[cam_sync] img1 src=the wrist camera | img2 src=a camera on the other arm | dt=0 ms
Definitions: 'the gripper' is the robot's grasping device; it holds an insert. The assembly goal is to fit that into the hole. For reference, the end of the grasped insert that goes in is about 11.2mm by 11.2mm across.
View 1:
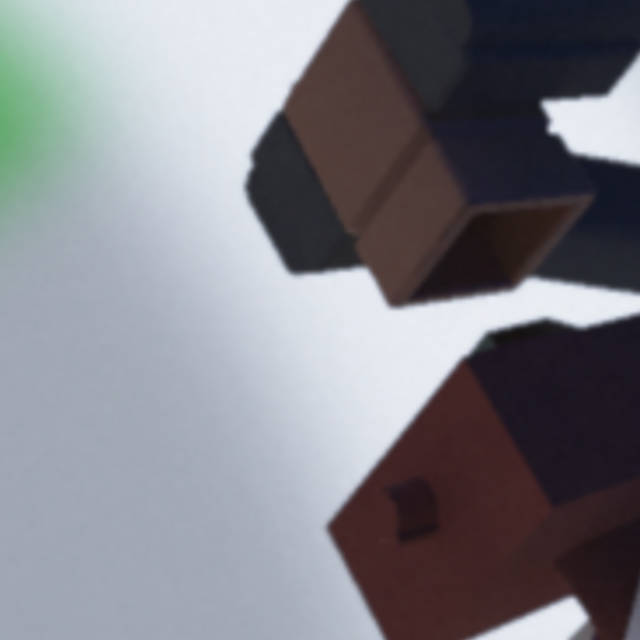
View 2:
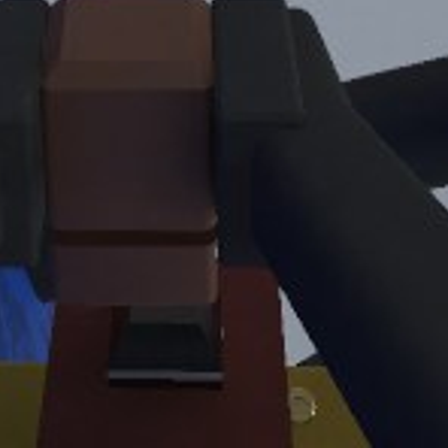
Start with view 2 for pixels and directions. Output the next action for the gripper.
Swing the insert's tail end 3° to the far side, pivoting on its leading end. Move the insert 2.8 mm left and 2.6 mm to the near side. Then push it straight in.
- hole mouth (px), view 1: (494, 251)
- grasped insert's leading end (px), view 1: (497, 346)
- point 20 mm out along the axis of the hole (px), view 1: (602, 441)
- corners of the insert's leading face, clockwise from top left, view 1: (486, 330), (546, 316), (508, 362), (447, 378)
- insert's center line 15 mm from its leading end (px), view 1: (586, 493)
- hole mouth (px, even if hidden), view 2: (135, 252)
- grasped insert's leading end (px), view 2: (165, 299)
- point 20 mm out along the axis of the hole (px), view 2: (141, 414)
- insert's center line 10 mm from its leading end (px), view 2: (167, 382)
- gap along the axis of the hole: 7.9 mm
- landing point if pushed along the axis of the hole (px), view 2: (163, 234)
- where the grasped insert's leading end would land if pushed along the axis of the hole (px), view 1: (456, 273)
